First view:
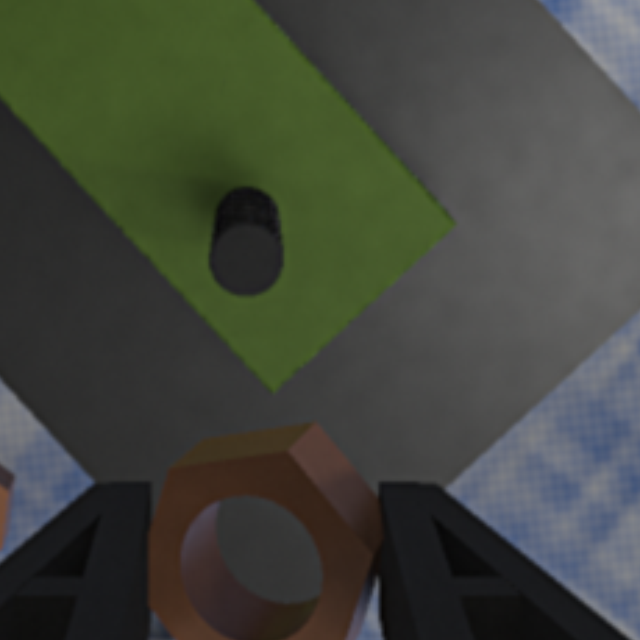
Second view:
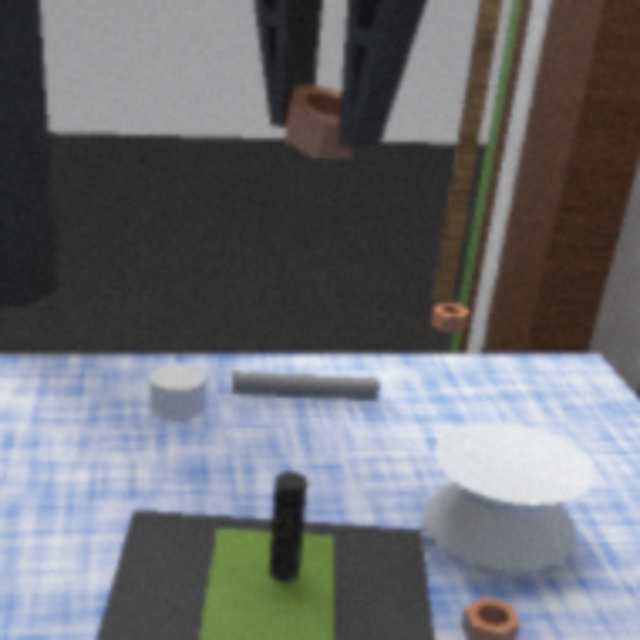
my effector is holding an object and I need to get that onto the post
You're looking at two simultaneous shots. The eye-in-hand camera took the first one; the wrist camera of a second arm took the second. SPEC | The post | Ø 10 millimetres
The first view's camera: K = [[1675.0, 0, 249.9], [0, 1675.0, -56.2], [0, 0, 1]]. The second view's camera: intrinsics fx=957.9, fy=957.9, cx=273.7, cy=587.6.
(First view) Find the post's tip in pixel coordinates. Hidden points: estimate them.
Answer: (246, 260)
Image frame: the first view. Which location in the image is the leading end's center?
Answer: (281, 533)
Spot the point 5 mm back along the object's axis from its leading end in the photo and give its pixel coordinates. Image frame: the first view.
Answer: (263, 554)
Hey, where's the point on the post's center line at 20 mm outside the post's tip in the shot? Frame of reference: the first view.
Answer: (246, 292)
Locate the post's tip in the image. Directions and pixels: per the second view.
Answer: (291, 479)
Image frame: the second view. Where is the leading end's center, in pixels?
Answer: (318, 140)
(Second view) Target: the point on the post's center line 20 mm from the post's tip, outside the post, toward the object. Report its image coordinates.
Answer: (295, 417)
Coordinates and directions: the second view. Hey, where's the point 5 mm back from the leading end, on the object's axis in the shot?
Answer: (324, 119)
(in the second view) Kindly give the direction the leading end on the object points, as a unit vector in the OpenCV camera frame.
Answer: [-0.24, 0.61, 0.76]
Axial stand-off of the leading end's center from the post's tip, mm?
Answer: 89.3 mm
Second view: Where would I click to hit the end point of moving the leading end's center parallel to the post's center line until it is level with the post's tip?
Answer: (293, 470)
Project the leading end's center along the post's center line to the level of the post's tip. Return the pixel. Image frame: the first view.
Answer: (268, 292)
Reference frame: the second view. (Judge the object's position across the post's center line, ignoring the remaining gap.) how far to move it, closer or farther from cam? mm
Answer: closer, 5.0 mm
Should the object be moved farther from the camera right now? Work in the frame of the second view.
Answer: No
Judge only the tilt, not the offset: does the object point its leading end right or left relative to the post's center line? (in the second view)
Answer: left
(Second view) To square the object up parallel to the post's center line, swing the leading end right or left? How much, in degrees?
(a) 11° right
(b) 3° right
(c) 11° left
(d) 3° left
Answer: a
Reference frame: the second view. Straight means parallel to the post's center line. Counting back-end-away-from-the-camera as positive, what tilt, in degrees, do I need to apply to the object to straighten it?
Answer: 12 degrees
